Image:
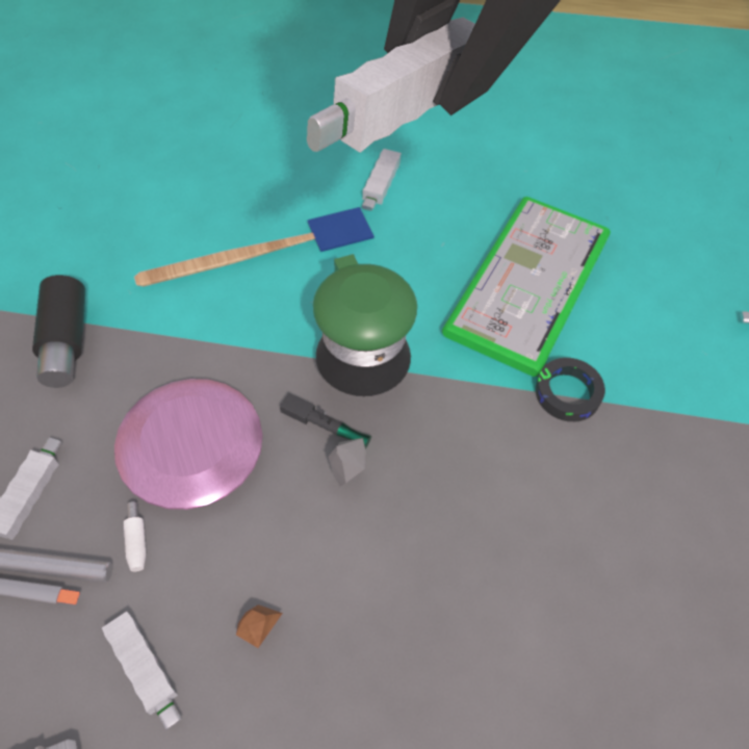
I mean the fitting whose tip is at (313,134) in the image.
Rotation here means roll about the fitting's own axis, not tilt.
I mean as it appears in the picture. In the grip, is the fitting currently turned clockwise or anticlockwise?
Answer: Anticlockwise
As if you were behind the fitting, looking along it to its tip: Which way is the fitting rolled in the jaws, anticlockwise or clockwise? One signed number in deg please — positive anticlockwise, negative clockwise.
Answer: -17.3
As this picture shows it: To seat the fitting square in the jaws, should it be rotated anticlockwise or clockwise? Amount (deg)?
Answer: 17.3° clockwise
